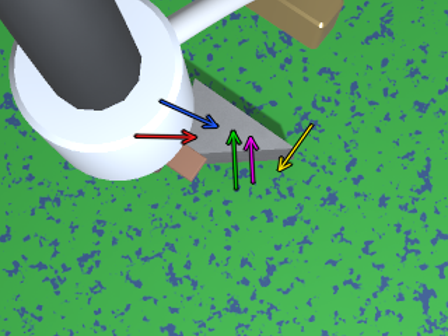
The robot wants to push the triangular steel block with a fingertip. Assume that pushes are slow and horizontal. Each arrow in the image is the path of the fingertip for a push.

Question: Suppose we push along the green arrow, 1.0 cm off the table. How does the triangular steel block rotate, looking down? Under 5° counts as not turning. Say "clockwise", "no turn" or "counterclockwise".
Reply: counterclockwise
